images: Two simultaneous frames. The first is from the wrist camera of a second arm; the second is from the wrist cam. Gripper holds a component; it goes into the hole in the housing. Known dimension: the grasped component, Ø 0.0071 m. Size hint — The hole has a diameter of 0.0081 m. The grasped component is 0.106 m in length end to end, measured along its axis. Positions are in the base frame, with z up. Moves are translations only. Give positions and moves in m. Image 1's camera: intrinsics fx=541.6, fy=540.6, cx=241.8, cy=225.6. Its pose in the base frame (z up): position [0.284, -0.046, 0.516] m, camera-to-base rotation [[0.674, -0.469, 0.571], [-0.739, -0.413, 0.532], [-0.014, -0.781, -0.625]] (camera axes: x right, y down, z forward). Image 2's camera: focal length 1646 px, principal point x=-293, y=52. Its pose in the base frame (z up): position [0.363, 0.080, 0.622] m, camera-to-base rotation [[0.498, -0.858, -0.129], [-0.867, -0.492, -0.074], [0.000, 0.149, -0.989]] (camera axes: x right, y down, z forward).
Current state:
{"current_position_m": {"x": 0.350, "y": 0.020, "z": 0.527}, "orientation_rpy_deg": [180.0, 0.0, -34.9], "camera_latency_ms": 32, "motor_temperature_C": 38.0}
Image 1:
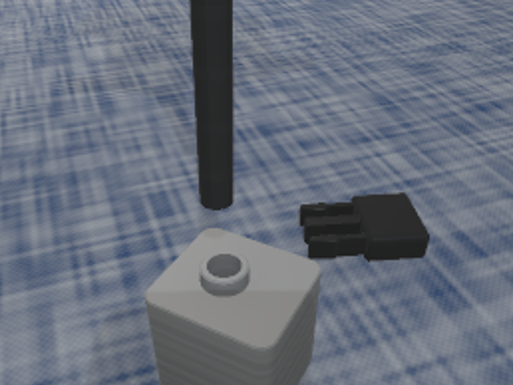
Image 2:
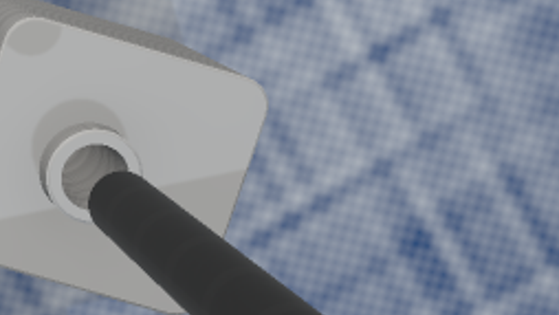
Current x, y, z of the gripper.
{"x": 0.350, "y": 0.020, "z": 0.527}
